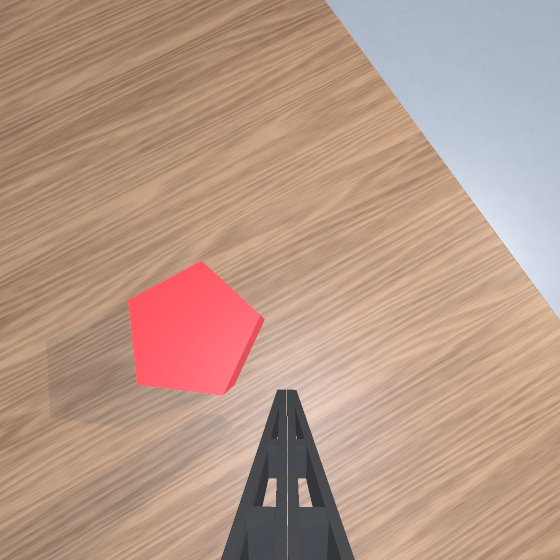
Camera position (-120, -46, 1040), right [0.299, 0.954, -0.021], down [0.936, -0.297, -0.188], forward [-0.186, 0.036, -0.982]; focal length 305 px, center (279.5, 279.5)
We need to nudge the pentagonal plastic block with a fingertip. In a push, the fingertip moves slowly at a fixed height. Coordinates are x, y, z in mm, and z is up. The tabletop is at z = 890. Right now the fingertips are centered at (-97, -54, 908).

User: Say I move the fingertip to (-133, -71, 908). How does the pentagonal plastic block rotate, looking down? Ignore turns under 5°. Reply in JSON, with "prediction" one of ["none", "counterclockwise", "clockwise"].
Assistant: {"prediction": "counterclockwise"}
